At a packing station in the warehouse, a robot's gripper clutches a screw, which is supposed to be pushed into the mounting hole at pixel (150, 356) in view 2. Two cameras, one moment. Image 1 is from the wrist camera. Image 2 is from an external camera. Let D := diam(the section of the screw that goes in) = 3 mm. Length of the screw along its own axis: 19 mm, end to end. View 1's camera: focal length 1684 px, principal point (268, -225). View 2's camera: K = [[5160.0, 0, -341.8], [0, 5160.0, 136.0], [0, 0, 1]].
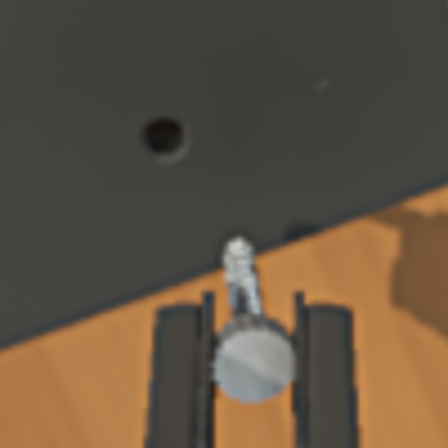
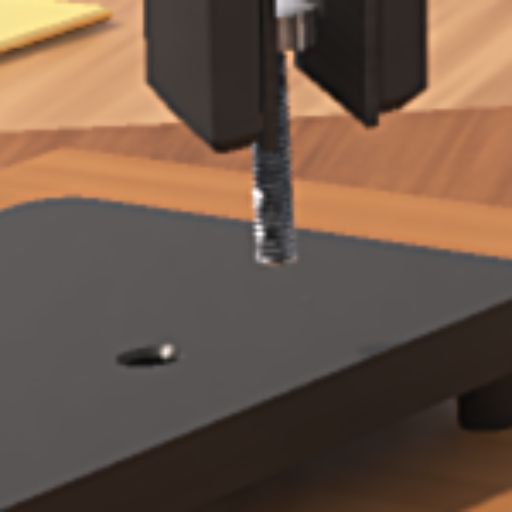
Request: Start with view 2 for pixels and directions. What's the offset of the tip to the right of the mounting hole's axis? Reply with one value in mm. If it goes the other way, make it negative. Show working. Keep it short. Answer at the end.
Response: Tip at (276, 260), mounting hole at (150, 356)
Gap along the axis ≈ 7.6 mm
Pushed straight in, it lands at (287, 360)
Its miss has a component of 135.8 px to the right
Scale that way ≈ 13.77 px/mm
Offset = 135.8 / 13.77 = 9.9 mm
Final answer: +9.9
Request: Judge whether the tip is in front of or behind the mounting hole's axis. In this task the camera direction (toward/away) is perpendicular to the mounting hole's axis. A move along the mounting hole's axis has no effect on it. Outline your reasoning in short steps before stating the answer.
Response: View 2: tip at (276, 260), mounting hole at (150, 356)
View 1: tip at (238, 253), mounting hole at (164, 139)
Let g be the gap along the axis, d the offset away from view 2's camera, and s the offset to the right in view 2
s ≈ 9.9 mm
In view 2 it looks 5.9 mm out along the axis: 0.96 g + 0.28 d = 5.9
In view 1 it looks 10.2 mm out along the axis: 0.44 g - 0.85 d + 0.29 s = 10.2
Solving: g = 7.5 mm, d = -4.7 mm
Final answer: In front
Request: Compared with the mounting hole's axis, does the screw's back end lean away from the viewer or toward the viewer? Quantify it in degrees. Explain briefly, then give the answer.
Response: If it were straight, the screw would be seen about 74° from end-on
It's seen about 76° from end-on
Its back end leans 76 - 74 = 2° away from the viewer, so its tip points toward the viewer
Final answer: 2° away
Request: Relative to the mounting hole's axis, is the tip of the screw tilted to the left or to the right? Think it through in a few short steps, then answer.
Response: Tip at (276, 260)
10 mm back along its center line: (270, 125)
If it were straight, that would be at (262, 126)
The difference has a component of 8.2 px to the right
At about 14.04 px/mm, that's 8.2 / 14.04 = 0.6 mm
Its back end leans asin(0.6 / 10) = 3° that way, so its tip points to the left
Final answer: Left
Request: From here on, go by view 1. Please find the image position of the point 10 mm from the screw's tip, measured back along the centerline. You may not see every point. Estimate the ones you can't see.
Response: (246, 311)
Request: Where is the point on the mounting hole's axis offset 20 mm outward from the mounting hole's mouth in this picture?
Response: (157, 243)
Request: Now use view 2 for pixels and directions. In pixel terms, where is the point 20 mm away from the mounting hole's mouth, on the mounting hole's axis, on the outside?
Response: (120, 93)
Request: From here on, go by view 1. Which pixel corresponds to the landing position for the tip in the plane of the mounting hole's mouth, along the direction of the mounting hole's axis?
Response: (237, 214)
